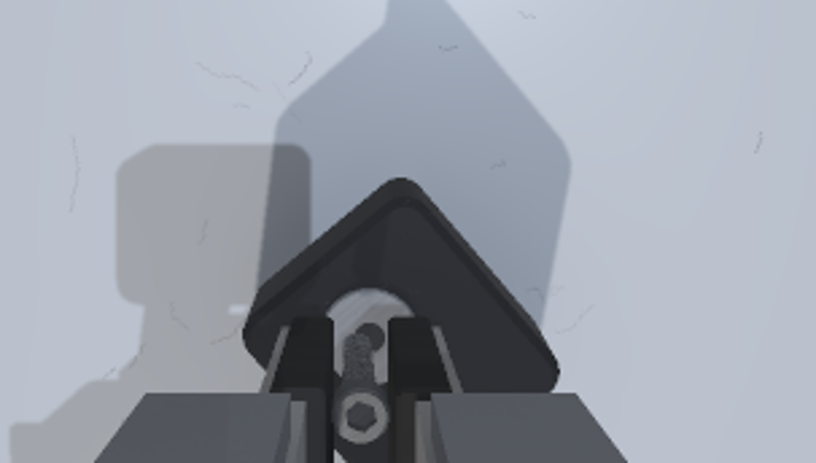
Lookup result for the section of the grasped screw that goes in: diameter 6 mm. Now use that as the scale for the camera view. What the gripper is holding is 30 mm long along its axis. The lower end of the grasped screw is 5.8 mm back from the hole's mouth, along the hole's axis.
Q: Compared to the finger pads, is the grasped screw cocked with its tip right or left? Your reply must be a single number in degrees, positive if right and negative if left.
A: -2
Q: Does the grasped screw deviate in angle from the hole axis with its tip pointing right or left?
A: Left
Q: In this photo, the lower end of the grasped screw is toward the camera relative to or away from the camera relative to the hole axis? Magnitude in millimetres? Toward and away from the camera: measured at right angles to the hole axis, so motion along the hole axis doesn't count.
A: Toward, 0.4 mm
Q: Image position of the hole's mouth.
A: x=369, y=338
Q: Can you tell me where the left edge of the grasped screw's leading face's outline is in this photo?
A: x=341, y=347
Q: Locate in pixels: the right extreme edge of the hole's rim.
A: x=385, y=337
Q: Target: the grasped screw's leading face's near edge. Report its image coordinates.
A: x=356, y=332
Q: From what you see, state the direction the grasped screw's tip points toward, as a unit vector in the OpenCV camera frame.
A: [-0.03, -0.10, 0.99]
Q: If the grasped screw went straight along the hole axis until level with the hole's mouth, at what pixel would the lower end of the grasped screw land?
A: x=356, y=336
